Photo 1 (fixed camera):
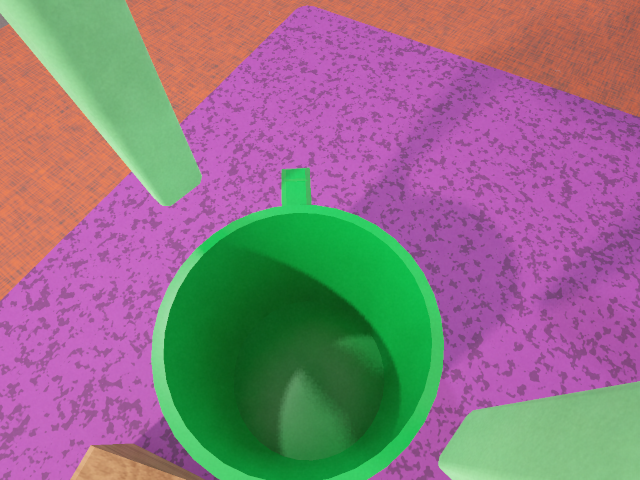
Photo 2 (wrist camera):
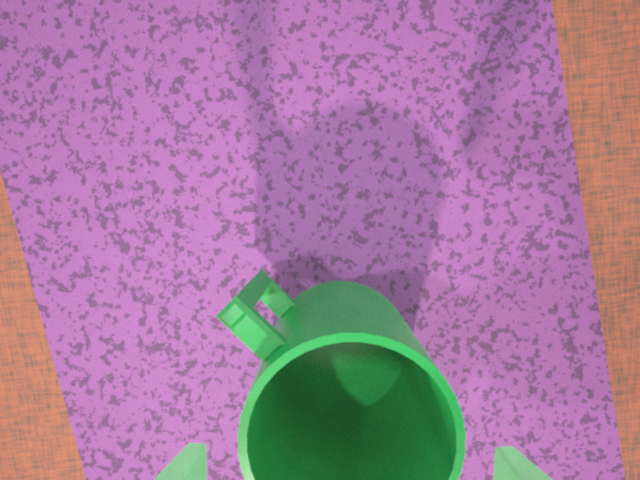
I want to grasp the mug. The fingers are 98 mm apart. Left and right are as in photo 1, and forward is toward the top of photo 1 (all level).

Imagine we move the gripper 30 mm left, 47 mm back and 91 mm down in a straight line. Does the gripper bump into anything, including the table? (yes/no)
no
